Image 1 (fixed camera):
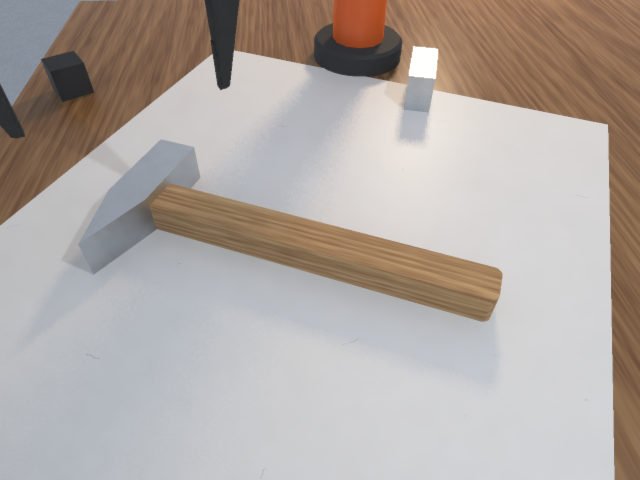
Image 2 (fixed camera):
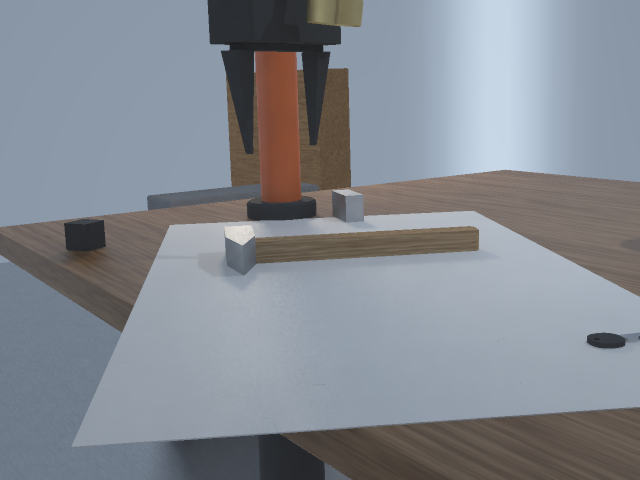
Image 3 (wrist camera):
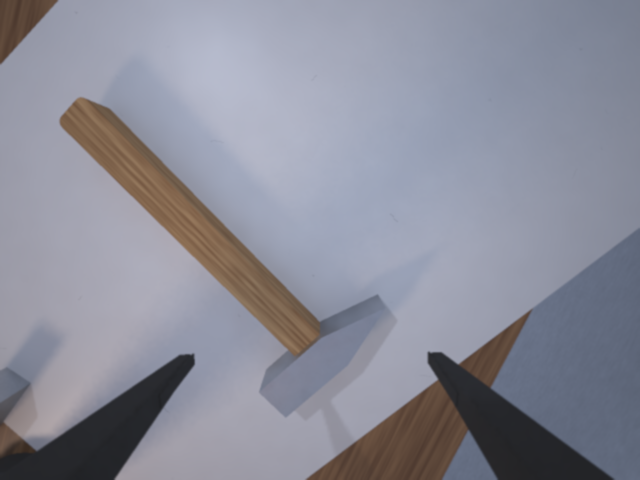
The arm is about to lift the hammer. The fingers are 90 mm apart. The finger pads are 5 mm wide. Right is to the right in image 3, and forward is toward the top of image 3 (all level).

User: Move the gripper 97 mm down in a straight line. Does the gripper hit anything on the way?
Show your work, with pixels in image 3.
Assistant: Path of the gripper's tip: (310, 357) to (315, 283)
Height above the table: 109 mm to 12 mm
After 89 mm, a finger hits the hammer at (250, 284).
Answer: Yes.
